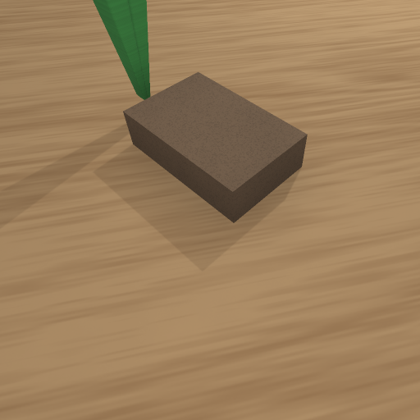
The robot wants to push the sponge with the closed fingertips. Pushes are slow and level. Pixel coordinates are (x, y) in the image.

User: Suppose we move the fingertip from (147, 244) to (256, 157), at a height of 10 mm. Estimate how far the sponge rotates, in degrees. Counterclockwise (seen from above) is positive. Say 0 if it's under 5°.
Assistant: 34

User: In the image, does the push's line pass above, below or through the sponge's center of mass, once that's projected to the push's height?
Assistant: Below it
